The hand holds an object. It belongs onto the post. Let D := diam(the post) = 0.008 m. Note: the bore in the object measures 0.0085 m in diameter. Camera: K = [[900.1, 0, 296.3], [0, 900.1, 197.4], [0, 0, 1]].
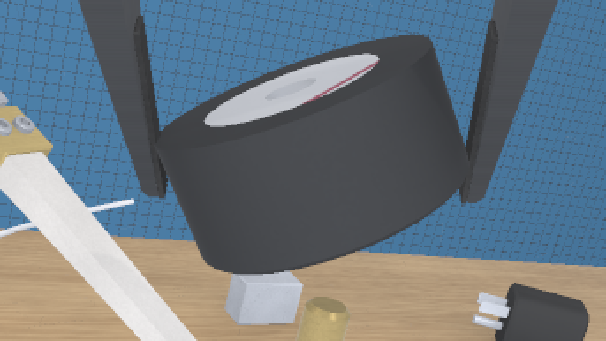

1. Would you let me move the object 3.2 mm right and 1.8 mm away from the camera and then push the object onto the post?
No. Swing the object's upper end 32.4° right and 5.7° away from the camera, pivoting on its leading end. Then make that move, and slide it straight on.
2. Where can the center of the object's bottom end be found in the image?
x=334, y=206
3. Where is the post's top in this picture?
x=329, y=304
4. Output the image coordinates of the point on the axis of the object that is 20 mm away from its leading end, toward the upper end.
x=292, y=92
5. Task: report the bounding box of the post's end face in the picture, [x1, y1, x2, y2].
[311, 296, 346, 313]
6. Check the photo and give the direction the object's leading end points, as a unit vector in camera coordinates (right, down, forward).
[0.34, 0.89, 0.29]
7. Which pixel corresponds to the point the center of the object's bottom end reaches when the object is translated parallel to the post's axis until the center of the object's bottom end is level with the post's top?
x=309, y=303
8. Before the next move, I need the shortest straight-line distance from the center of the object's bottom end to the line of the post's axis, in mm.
3.7 mm
